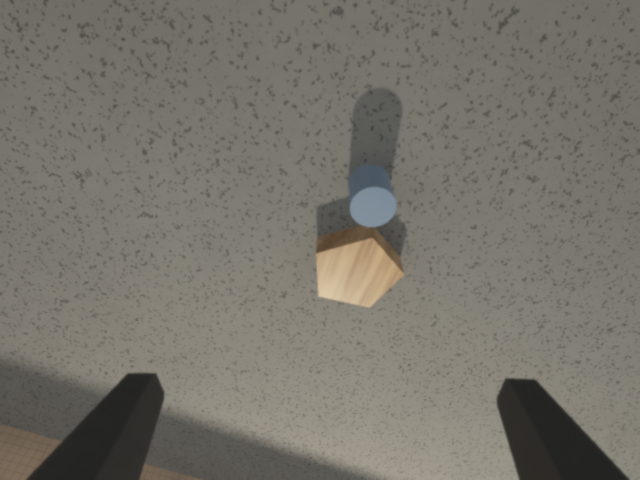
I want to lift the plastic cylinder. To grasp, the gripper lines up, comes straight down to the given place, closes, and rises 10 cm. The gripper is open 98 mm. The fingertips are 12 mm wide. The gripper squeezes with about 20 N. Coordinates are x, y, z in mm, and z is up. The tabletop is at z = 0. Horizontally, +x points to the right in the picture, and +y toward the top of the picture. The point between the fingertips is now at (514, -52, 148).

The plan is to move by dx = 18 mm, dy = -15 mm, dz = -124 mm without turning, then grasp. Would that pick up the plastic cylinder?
Yes

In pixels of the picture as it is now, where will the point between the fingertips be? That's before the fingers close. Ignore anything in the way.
(361, 209)

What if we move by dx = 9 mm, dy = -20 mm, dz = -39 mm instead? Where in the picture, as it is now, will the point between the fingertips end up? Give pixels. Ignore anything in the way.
(352, 328)

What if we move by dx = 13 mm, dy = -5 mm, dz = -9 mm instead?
(370, 370)

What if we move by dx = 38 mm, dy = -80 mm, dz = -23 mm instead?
(410, 446)

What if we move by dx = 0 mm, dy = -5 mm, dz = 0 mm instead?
(328, 396)

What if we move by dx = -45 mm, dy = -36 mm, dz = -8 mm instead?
(201, 423)
